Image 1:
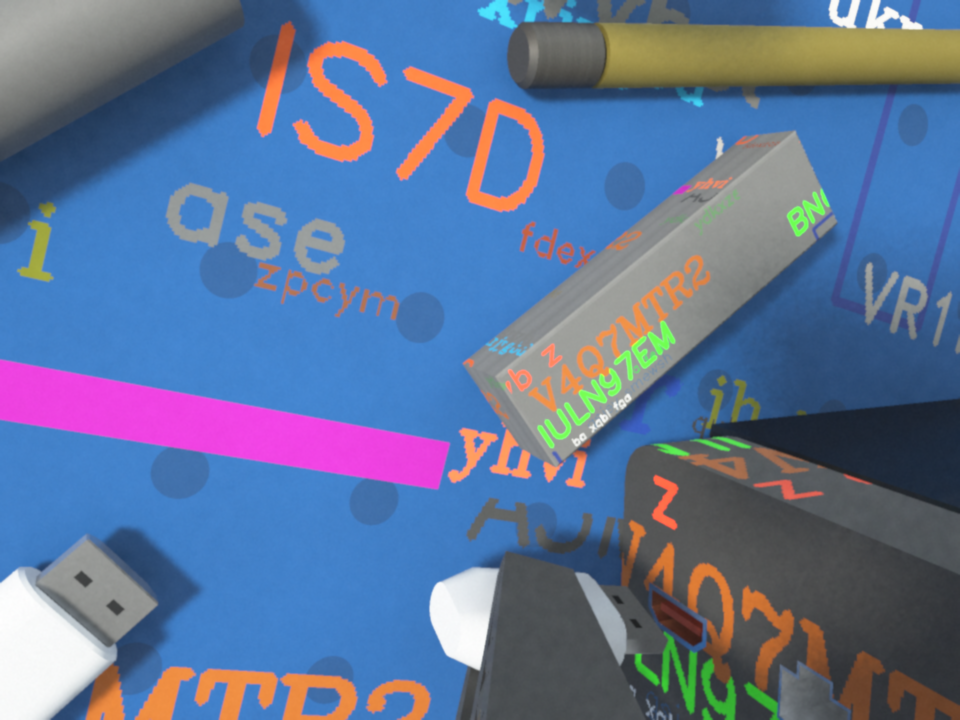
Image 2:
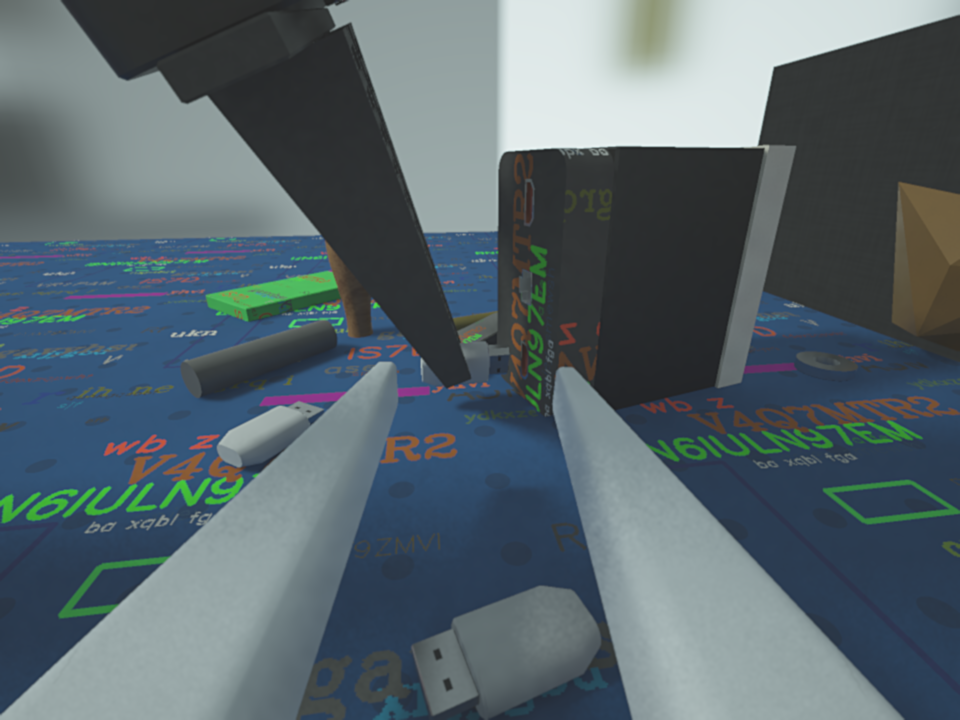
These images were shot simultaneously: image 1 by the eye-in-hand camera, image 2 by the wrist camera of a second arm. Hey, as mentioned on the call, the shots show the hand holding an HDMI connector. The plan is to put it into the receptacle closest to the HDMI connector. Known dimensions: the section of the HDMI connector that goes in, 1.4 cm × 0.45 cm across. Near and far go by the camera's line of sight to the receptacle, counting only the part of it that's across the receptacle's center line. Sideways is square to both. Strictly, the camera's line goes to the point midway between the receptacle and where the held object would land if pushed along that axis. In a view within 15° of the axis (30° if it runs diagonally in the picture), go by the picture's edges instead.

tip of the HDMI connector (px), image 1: (643, 623)
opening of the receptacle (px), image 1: (676, 619)
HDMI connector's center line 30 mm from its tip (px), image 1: (481, 619)
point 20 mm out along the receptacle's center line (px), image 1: (573, 640)
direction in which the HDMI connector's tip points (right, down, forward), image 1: [0.90, 0.14, 0.42]
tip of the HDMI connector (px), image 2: (507, 360)
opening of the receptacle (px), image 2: (524, 361)
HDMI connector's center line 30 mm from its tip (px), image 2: (436, 366)
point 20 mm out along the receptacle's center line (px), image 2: (481, 368)
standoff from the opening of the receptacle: 7.3 mm
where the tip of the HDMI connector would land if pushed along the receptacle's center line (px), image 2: (523, 357)
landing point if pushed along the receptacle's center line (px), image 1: (680, 615)
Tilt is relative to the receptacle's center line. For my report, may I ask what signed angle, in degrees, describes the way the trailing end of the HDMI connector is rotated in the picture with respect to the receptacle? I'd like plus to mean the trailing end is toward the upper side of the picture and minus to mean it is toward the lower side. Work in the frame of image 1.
+10°
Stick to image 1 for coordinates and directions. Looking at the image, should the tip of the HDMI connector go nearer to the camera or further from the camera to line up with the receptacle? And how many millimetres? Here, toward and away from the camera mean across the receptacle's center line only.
further, 1.5 mm
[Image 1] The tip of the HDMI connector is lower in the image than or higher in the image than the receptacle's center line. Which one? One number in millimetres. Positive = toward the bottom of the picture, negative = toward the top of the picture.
-0.5
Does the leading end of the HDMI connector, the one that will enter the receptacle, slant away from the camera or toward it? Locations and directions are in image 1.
away
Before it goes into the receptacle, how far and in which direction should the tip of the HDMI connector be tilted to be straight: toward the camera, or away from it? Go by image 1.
6° toward the camera
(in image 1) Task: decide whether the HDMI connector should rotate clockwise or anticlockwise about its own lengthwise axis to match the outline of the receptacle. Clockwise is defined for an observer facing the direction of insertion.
anticlockwise
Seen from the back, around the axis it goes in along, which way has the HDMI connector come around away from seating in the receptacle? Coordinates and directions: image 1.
Clockwise
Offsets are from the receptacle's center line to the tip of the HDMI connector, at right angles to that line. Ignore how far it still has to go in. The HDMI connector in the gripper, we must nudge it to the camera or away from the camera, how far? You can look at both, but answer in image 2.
To the camera, 0.6 mm.
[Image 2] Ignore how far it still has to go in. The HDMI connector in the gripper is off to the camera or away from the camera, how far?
Away from the camera, 0.6 mm.
